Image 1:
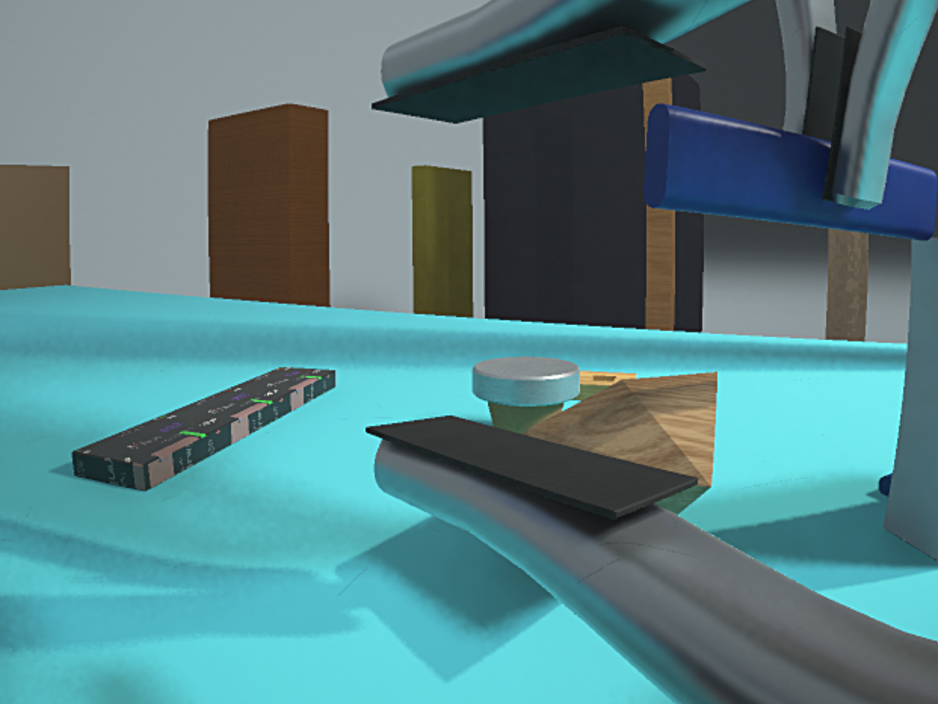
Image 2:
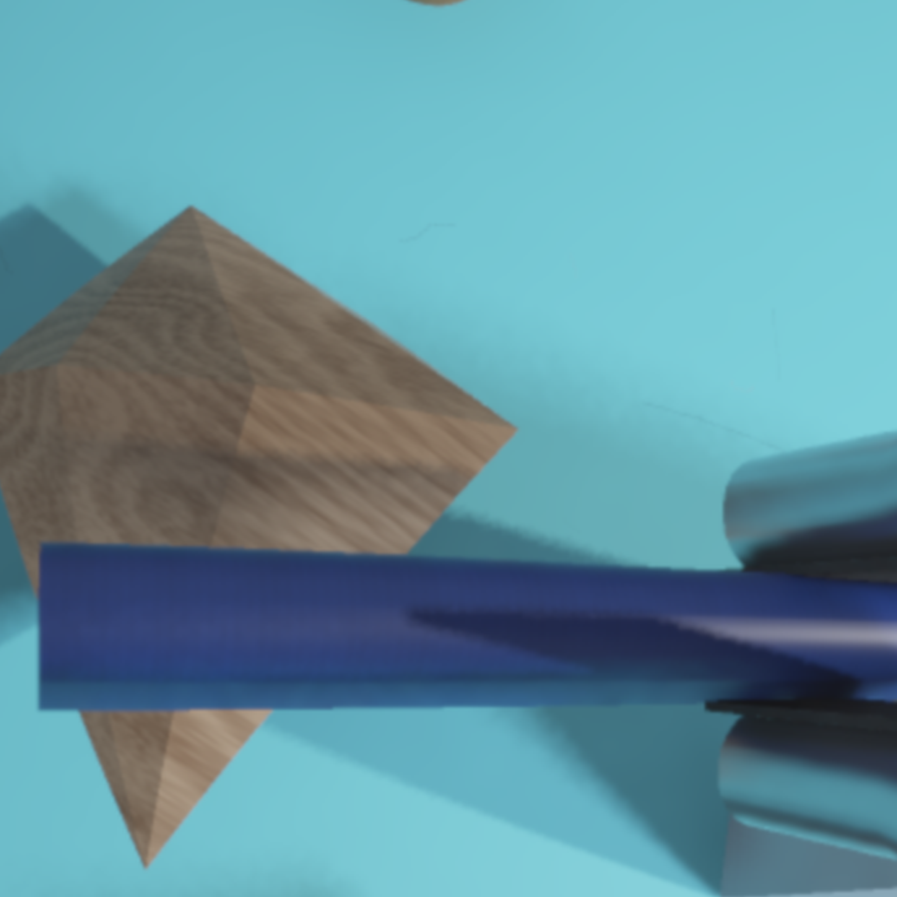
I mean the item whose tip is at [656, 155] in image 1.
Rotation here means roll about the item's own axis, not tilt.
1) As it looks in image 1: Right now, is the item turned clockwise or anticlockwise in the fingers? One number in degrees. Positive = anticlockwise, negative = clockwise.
+9
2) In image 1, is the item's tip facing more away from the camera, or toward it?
toward
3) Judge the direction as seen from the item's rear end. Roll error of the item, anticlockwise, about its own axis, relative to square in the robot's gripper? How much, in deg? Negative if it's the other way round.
-9
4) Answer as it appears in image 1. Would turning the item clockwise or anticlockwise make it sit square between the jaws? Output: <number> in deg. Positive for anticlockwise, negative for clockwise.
-9
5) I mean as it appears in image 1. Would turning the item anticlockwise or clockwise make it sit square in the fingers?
clockwise
